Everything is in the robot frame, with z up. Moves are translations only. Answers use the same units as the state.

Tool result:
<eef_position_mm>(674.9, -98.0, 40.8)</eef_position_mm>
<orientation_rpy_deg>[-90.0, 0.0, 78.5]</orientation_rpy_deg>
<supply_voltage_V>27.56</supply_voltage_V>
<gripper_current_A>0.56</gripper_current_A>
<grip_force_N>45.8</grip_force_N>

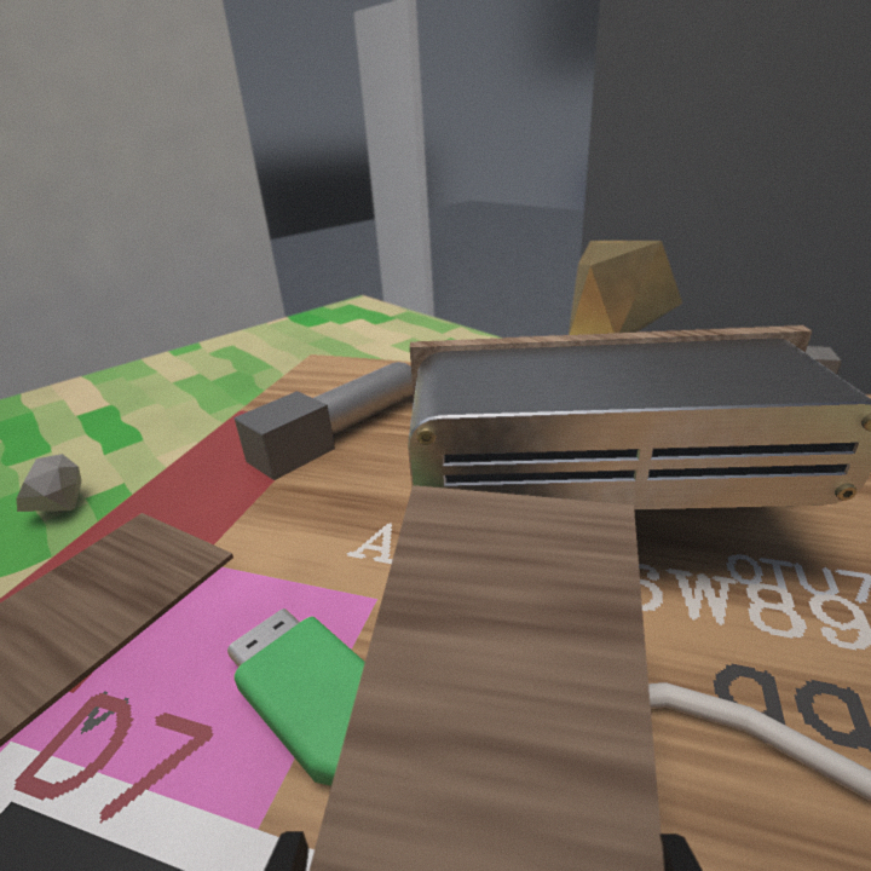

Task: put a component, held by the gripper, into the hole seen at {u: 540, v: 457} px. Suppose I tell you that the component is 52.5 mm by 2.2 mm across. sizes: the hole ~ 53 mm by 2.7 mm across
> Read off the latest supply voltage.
27.56 V
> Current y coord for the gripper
-98.0
